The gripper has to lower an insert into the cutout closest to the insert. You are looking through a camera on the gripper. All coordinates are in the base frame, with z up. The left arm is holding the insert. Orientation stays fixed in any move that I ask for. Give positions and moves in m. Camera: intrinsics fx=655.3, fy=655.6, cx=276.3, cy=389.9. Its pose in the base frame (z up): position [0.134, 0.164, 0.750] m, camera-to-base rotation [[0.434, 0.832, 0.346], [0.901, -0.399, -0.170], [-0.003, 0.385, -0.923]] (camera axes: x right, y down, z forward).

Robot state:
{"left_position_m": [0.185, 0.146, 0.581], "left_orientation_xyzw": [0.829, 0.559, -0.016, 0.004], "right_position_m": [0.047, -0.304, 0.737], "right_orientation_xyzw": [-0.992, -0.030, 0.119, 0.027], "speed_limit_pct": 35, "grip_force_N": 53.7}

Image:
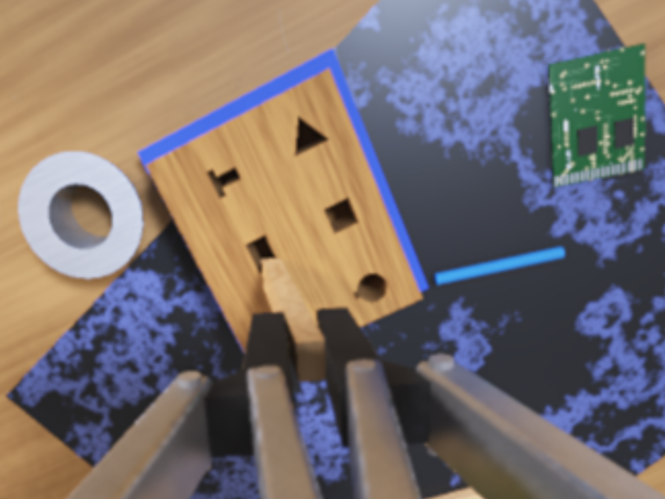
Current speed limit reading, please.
35%

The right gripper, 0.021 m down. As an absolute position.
[0.047, -0.304, 0.716]

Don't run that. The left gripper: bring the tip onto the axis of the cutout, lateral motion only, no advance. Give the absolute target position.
[0.178, 0.146, 0.581]
